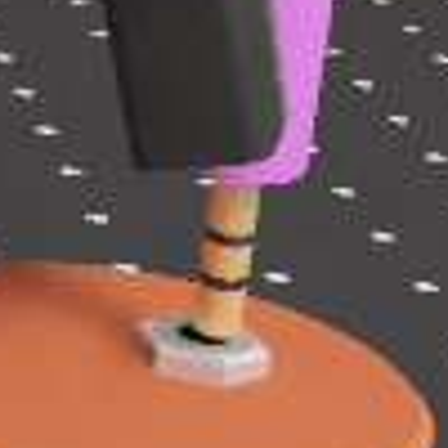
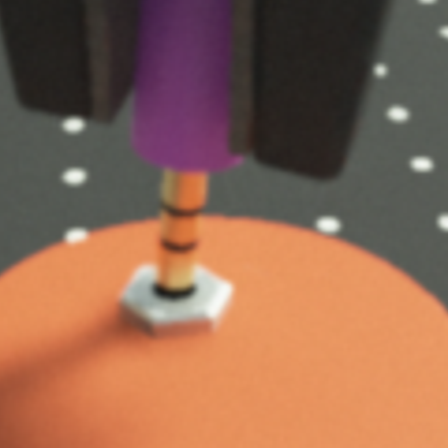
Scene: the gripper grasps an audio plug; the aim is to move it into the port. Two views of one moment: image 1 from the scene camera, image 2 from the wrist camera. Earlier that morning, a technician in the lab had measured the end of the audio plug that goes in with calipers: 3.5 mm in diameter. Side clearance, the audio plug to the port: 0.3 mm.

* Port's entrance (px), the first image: [203, 335]
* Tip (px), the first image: [215, 332]
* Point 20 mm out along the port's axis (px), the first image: [243, 73]
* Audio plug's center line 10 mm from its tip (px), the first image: [233, 208]
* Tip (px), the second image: [174, 281]
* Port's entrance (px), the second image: [174, 289]
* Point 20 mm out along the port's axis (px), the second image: [168, 82]
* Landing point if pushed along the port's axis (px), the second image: [174, 284]
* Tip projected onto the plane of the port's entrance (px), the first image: [214, 336]
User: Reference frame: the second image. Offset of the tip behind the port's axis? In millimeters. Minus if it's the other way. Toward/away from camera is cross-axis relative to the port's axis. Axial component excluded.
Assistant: 0.8
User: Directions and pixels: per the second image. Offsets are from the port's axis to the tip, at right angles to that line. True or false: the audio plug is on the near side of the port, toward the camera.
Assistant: False
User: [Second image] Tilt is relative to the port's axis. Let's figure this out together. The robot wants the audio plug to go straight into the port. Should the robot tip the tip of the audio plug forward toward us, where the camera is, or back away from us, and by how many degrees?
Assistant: Forward toward us, 1.9 degrees.
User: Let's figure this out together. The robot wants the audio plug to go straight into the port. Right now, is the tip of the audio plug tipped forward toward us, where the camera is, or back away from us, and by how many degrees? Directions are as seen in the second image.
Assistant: Back away from us, 1.9 degrees.
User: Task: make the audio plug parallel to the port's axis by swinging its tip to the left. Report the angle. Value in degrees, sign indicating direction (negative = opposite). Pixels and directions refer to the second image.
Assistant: -5.9
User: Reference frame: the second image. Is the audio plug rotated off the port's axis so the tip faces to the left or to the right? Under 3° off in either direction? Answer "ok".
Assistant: Left
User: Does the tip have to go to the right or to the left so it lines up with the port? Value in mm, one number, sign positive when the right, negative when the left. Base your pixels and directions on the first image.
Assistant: -0.8
